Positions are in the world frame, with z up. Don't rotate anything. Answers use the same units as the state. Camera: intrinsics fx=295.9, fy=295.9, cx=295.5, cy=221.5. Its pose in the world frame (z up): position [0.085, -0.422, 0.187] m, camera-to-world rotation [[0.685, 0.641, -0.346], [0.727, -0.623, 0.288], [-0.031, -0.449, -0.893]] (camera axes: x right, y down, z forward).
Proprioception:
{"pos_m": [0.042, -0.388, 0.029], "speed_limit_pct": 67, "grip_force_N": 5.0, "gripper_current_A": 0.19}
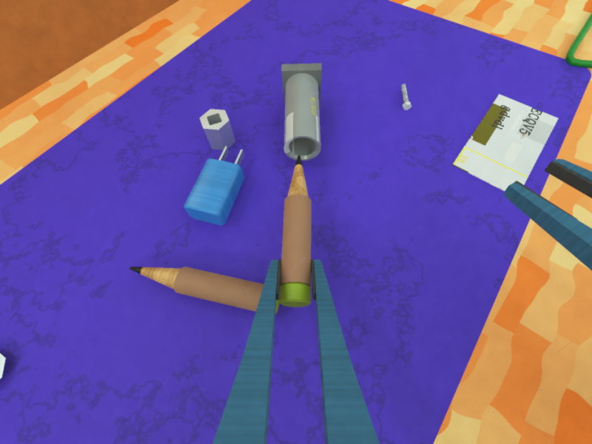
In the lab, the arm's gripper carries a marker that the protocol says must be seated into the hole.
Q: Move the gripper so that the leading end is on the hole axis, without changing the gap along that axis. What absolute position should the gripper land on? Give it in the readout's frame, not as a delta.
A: [0.044, -0.386, 0.022]
